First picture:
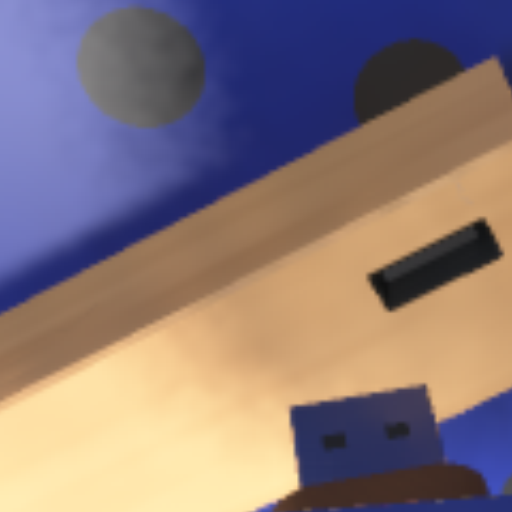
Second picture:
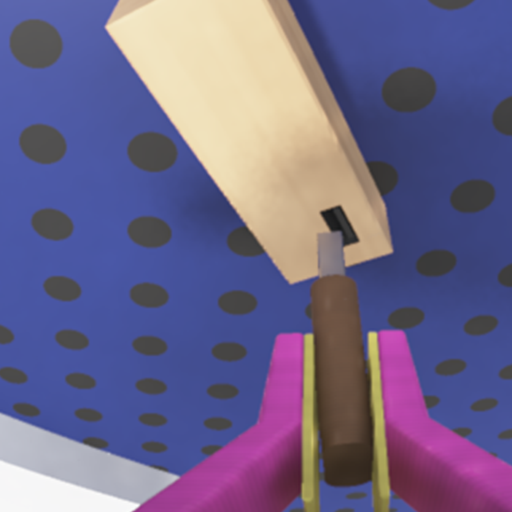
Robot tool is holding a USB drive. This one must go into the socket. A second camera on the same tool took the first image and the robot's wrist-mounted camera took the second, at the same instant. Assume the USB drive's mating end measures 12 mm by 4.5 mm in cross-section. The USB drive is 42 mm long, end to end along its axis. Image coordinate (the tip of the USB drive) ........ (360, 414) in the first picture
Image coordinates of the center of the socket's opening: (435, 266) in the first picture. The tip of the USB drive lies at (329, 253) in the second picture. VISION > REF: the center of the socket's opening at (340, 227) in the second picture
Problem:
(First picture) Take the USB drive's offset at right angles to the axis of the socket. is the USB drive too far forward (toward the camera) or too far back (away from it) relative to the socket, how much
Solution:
too far back, 2 mm
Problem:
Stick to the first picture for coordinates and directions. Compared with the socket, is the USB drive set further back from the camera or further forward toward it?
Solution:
Further back
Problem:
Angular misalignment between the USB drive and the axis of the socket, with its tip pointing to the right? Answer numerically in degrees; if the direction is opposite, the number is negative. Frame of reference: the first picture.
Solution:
0
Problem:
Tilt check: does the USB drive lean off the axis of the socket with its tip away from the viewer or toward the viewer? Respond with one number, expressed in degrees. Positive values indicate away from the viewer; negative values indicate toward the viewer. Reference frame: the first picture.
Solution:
0
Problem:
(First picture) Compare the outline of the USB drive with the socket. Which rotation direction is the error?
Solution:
Clockwise
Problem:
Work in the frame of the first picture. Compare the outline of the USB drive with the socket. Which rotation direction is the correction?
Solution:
Counterclockwise
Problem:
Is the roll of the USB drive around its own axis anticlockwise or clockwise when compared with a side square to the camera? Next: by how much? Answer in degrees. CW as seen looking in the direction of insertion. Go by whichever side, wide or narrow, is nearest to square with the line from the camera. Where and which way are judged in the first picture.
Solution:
Clockwise, 2 degrees
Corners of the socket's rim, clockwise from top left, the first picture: (365, 276), (484, 216), (504, 256), (388, 313)
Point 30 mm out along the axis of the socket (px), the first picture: (498, 475)
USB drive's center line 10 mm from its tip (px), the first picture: (376, 490)
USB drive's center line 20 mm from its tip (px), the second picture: (337, 344)
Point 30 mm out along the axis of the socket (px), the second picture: (351, 344)
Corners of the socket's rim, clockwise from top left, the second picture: (318, 211), (340, 204), (360, 241), (340, 248)
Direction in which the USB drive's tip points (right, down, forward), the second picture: [-0.11, -0.83, 0.55]
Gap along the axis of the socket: 16 mm
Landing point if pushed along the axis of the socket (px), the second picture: (325, 194)
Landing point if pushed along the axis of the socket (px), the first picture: (339, 308)
